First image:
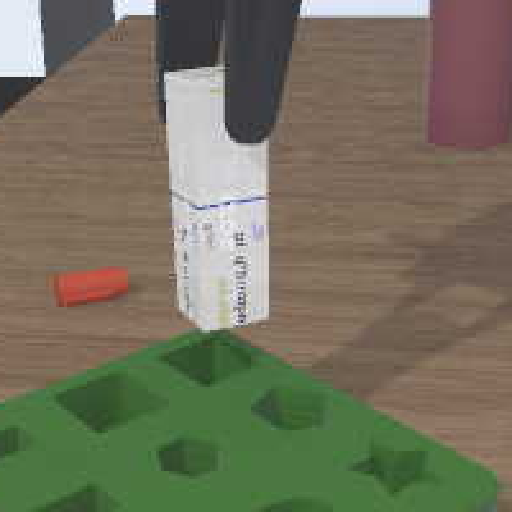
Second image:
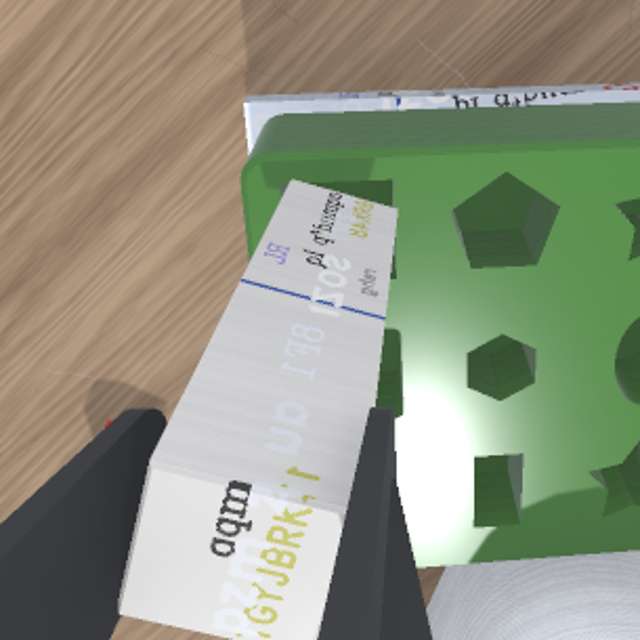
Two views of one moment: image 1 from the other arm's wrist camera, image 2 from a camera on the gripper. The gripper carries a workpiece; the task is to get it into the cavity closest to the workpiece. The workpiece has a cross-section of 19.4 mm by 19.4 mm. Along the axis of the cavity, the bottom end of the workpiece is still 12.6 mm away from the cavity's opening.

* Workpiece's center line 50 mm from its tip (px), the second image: [270, 446]
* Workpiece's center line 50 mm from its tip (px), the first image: [215, 133]
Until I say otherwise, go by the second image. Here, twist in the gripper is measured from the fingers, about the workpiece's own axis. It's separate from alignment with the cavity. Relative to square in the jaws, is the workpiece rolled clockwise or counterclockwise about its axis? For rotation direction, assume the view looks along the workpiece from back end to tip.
Clockwise
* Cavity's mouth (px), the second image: [339, 232]
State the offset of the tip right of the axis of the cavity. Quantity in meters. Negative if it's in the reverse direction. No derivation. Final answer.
-0.001
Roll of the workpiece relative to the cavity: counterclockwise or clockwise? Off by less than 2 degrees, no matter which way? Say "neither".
Clockwise
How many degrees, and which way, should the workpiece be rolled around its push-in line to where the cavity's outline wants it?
18° counterclockwise.
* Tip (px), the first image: [222, 314]
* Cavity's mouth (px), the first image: [210, 359]
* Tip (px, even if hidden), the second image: [331, 240]
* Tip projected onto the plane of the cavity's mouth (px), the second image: [335, 210]
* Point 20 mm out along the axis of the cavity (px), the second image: [334, 285]
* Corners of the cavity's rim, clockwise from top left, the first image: [156, 357], [214, 334], [265, 362], [205, 387]
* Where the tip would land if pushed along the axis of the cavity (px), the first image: [221, 353]
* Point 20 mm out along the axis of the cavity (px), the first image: [211, 296]
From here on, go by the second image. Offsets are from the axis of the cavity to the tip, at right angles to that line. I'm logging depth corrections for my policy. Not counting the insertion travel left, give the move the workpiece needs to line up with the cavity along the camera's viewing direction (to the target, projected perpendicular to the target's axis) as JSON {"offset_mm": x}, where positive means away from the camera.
{"offset_mm": 5}
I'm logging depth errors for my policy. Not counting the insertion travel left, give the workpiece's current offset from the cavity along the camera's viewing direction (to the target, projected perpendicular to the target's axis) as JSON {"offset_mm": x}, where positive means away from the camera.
{"offset_mm": -5}
